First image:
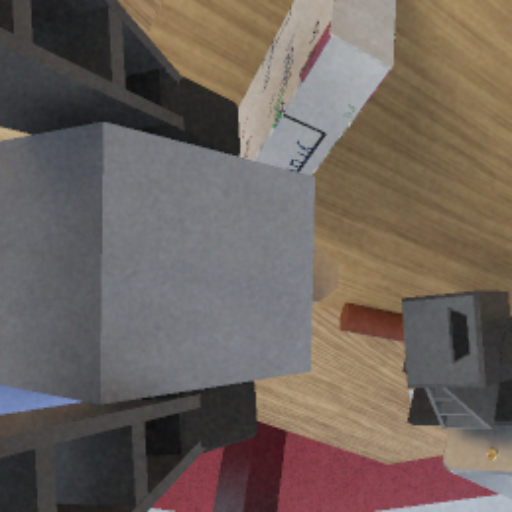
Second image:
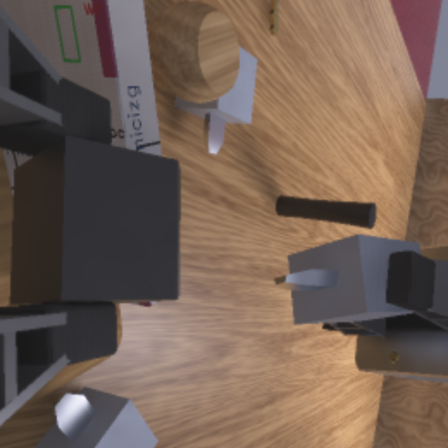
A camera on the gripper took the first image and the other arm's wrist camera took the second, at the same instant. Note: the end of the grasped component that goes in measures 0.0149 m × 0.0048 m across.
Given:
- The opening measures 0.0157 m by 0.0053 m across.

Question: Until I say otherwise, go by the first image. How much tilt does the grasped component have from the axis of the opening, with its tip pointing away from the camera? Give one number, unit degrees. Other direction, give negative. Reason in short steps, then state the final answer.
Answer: If it were straight, the grasped component would be seen about 42° from end-on
It's seen about 42° from end-on
Its tail end leans 42 - 42 = 0°
Answer: 0

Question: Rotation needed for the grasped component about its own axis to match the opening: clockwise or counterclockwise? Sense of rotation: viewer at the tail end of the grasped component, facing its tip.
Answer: counterclockwise

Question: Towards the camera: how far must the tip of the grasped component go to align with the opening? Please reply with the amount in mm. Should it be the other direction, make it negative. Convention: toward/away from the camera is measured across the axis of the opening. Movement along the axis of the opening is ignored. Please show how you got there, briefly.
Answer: The first image: tip at [334, 277], opening at [459, 335]
The second image: tip at [280, 280], opening at [145, 269]
Let g be the gap along the axis, d the offset away from the first image's camera, and s the offset downward in the first image
s ≈ -15.8 mm
In the first image it looks 25.5 mm out along the axis: 0.5 g + 0.86 d + 0.08 s = 25.5
In the second image it looks 39.7 mm out along the axis: 0.89 g - 0.06 d + 0.44 s = 39.7
Solving: g = 52.5 mm, d = 0.6 mm
Answer: 0.6

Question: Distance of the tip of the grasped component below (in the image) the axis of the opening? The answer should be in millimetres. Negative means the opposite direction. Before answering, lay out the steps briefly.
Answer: Tip at [334, 277], opening at [459, 335]
Gap along the axis ≈ 52.3 mm
Pushed straight in, it lands at [454, 282]
Its miss has a component of 52.9 px up in the image
Scale that way ≈ 3.36 px/mm
Offset = 52.9 / 3.36 = 15.7 mm
Answer: -15.7
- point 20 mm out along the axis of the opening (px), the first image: [422, 339]
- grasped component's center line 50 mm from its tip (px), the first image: [91, 265]
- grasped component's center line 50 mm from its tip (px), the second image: [378, 283]
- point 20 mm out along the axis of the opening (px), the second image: [223, 273]
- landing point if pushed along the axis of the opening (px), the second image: [114, 274]

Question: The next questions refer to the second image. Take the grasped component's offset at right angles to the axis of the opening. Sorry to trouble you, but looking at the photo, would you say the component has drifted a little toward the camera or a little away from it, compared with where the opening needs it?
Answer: away

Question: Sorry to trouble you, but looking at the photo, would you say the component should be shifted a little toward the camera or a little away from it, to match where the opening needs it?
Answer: toward
